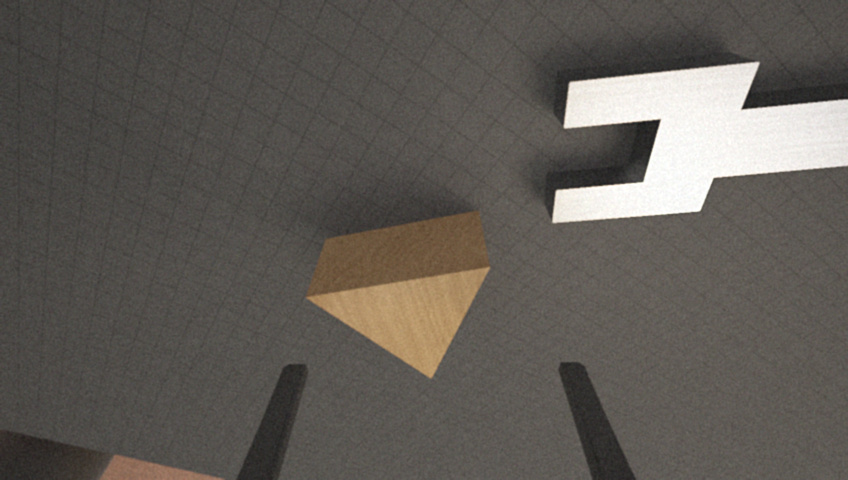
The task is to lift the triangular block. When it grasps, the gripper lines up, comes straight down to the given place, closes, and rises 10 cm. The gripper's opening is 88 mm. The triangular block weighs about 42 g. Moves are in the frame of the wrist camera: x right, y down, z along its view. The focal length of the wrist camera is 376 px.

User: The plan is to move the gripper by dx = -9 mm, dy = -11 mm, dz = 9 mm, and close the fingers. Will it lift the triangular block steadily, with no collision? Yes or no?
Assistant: No

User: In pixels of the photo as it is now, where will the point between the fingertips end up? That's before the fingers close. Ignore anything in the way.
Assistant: (408, 329)

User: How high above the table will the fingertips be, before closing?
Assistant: 38 mm

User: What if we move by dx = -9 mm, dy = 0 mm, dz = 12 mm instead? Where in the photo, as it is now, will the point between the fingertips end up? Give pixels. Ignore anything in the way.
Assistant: (407, 355)

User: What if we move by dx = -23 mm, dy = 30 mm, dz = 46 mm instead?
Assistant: (381, 398)

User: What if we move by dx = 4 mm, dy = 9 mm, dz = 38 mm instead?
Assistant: (440, 358)

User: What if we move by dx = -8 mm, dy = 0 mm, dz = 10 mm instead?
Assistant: (410, 357)

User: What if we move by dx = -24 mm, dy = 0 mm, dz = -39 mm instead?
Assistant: (340, 419)

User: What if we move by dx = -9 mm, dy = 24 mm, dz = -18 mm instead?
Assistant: (404, 467)

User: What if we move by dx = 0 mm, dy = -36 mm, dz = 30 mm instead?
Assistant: (430, 258)

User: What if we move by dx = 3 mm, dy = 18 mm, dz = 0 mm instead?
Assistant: (440, 416)
